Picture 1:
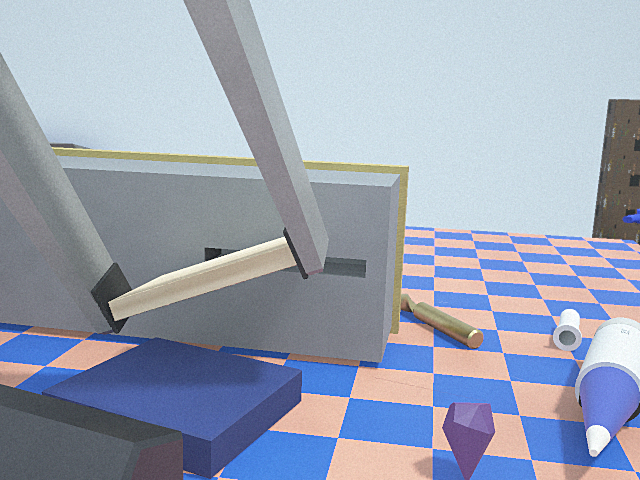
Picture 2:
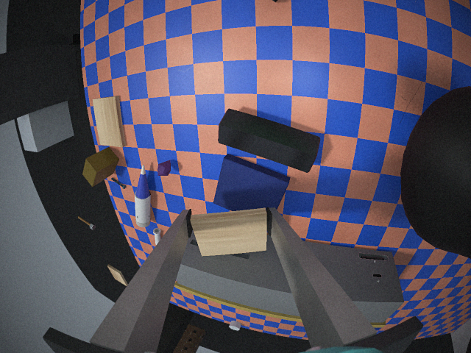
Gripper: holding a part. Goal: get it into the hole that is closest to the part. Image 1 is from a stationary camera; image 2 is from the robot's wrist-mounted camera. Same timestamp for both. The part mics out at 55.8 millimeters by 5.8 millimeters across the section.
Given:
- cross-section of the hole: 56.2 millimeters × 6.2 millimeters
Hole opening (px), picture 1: (283, 262)
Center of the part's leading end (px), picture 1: (240, 259)
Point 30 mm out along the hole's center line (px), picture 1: (258, 286)
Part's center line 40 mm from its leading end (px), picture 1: (206, 280)
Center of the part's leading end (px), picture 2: (233, 251)
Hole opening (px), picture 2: (218, 249)
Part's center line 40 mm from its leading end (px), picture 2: (228, 218)
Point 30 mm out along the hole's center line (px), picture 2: (217, 224)
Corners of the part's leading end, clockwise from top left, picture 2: (202, 251), (265, 245), (266, 250), (201, 256)
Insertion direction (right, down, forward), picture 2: [0.00, 0.89, 0.46]
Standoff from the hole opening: 2.9 mm
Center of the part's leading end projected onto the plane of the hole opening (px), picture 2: (233, 253)
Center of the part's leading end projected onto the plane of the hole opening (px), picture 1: (243, 257)

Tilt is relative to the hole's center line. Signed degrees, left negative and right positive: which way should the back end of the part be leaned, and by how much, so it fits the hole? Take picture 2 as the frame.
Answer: +5°

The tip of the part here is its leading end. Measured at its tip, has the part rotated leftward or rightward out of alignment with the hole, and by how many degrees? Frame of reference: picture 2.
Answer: Rightward, 5°

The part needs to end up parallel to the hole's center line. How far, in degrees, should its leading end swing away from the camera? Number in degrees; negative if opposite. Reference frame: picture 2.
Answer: -3

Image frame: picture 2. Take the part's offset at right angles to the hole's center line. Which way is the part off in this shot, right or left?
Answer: It's off to the right.

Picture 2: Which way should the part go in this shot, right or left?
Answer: It should go left.

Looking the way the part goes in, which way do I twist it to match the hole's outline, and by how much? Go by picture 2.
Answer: Clockwise, 21°

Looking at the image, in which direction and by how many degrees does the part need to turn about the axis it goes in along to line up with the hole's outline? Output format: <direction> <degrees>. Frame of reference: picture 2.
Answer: clockwise 21

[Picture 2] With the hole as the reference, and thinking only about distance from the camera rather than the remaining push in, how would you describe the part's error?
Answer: Closer to the camera than the target

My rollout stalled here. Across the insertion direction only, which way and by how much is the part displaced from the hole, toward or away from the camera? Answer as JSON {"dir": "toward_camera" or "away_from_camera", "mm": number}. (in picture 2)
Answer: {"dir": "toward_camera", "mm": 6.0}
